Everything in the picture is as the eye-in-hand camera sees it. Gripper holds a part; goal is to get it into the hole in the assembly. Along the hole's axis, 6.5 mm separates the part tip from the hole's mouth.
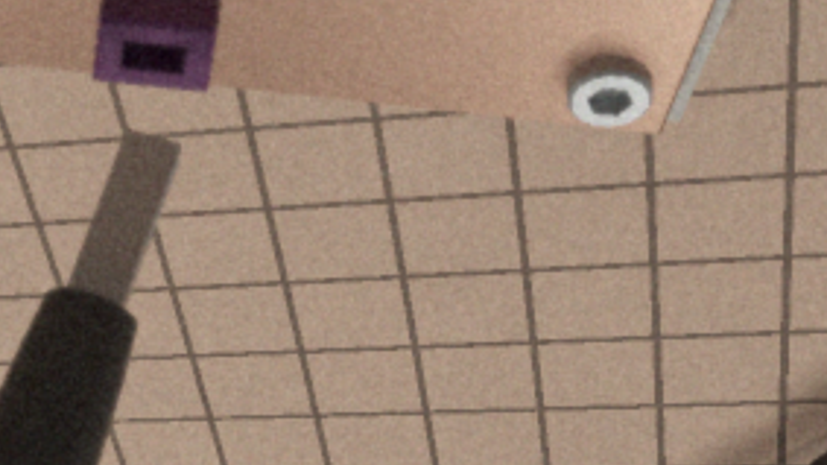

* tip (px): [153, 143]
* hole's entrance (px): [153, 58]
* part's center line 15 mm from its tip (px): [87, 320]
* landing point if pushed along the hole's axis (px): [161, 80]
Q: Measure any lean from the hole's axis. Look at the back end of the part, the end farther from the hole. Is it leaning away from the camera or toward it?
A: Away
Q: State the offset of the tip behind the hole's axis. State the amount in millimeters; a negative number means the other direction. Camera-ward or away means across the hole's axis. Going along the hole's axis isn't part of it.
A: 2.3
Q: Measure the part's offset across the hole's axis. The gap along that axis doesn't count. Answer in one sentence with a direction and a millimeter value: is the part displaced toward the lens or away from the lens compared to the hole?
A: It is displaced 2.3 mm away from the lens.
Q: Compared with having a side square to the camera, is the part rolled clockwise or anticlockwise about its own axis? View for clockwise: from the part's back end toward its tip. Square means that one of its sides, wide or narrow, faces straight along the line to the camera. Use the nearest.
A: anticlockwise
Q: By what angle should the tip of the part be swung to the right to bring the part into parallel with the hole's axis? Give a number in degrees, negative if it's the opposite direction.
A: -12
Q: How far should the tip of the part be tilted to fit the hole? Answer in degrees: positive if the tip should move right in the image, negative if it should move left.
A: -12°
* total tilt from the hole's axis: 20°
